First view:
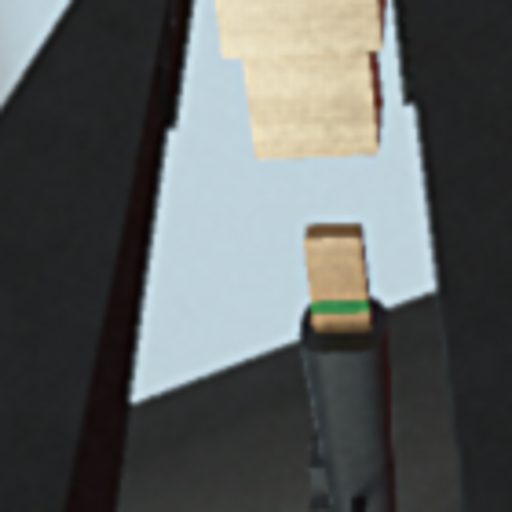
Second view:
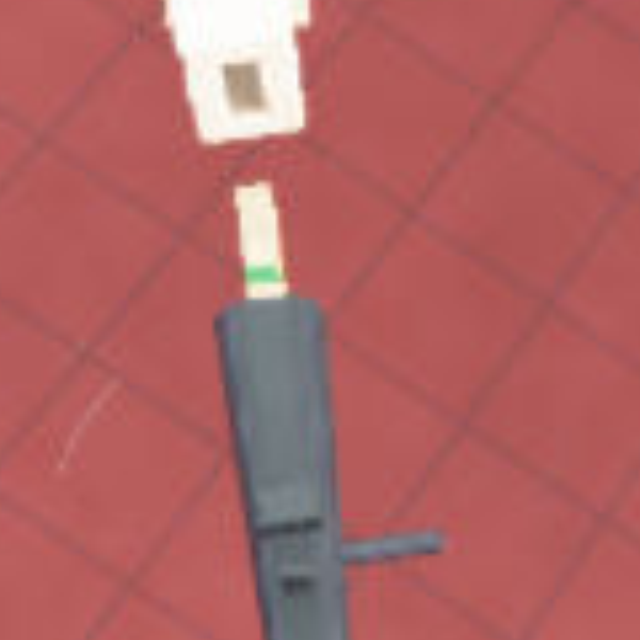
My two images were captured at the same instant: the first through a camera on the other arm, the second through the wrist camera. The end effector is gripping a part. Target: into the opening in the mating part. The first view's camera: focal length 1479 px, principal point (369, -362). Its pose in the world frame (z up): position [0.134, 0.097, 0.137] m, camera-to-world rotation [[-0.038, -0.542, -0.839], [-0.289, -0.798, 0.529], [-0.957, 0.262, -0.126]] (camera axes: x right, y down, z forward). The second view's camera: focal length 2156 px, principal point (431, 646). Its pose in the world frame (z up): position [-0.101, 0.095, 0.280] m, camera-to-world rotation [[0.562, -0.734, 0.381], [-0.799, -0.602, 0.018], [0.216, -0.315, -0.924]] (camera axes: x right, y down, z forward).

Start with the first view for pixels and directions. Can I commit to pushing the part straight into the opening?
Yes. It's lined up and straight, so slide it straight in.
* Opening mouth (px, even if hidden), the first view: (321, 133)
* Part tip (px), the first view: (332, 230)
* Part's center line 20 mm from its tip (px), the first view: (351, 396)
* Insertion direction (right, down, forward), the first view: [-0.09, -0.96, -0.27]
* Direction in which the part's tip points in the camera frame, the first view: [-0.09, -0.96, -0.27]
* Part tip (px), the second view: (257, 207)
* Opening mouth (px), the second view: (243, 91)
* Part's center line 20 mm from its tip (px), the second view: (283, 435)
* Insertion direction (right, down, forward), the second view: [-0.13, -0.90, 0.42]
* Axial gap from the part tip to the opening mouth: 11 mm
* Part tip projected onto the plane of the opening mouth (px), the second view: (243, 91)
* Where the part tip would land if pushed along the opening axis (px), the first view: (321, 133)
